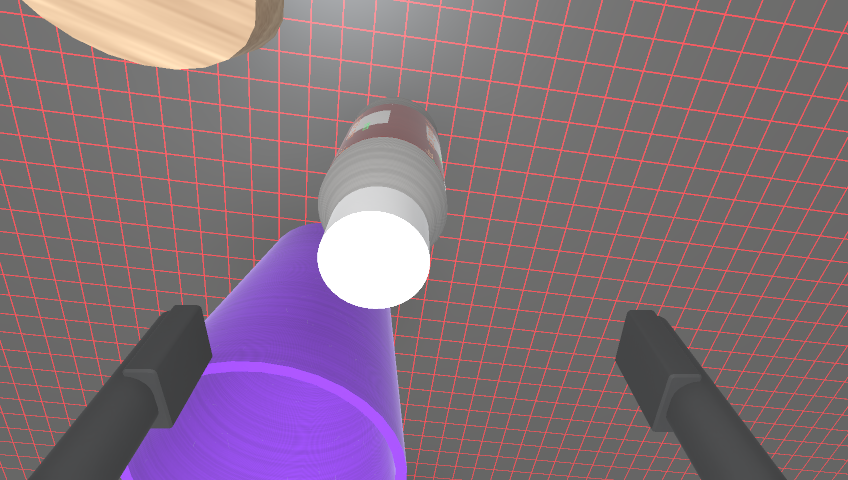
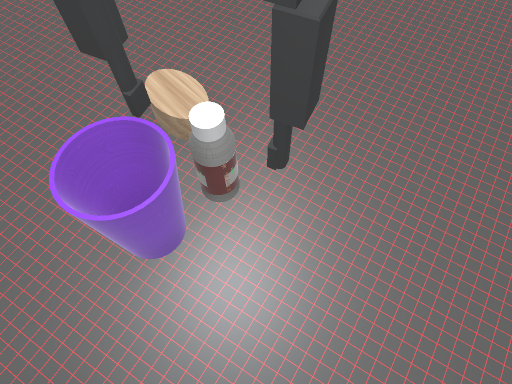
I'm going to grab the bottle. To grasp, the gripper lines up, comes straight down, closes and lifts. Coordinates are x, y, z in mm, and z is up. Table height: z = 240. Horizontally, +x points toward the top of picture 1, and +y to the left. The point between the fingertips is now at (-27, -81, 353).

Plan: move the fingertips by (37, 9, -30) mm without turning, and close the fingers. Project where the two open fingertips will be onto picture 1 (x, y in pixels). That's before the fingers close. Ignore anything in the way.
(190, 157) and (573, 163)

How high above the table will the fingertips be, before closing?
83 mm

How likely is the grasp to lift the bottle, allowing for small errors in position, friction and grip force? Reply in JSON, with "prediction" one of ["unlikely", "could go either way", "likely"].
{"prediction": "unlikely"}

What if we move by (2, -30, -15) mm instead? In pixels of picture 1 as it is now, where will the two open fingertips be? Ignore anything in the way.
(332, 292) and (704, 296)

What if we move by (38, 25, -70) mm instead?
(192, 120) and (496, 125)
